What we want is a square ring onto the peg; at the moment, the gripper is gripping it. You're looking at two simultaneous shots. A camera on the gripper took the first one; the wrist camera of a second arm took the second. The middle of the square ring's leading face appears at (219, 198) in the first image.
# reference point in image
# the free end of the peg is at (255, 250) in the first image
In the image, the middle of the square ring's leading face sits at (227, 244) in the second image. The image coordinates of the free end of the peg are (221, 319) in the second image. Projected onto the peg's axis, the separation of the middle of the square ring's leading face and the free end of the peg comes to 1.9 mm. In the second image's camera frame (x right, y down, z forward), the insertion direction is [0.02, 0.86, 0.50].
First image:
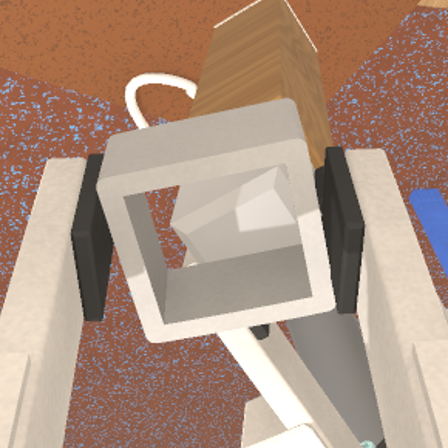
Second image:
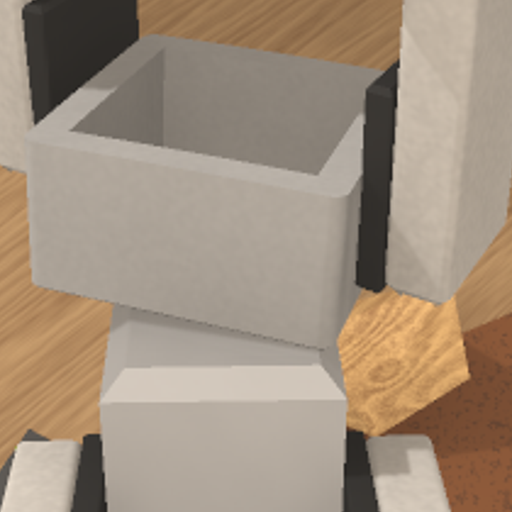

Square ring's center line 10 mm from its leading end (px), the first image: (221, 233)
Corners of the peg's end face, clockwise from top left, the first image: (186, 234), (273, 188), (324, 265), (239, 307)
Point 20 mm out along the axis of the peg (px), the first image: (251, 324)
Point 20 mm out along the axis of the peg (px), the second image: (218, 93)
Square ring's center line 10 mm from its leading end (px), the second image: (231, 145)
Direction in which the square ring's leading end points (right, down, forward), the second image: [-0.02, 0.82, 0.57]
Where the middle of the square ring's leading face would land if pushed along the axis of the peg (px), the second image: (227, 262)
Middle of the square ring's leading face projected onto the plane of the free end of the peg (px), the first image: (220, 193)

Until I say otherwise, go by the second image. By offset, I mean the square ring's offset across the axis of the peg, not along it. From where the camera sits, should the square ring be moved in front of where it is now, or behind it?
in front

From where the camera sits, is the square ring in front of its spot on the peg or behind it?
behind

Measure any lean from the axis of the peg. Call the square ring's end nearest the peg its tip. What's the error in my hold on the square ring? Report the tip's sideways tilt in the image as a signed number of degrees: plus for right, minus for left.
-3°

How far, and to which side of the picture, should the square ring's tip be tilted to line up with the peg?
3° to the right

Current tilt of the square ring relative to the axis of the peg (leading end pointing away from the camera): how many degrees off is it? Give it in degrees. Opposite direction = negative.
5

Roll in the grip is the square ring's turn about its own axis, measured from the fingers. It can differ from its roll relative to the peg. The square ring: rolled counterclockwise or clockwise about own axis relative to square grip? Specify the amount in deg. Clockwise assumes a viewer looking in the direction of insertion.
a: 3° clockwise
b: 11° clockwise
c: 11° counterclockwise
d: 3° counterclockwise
c

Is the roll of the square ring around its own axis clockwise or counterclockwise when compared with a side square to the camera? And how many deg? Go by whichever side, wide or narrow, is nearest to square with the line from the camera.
Clockwise, 18°

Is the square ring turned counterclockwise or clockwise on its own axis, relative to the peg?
Clockwise

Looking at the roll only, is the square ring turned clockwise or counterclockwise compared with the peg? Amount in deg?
Clockwise, 20°
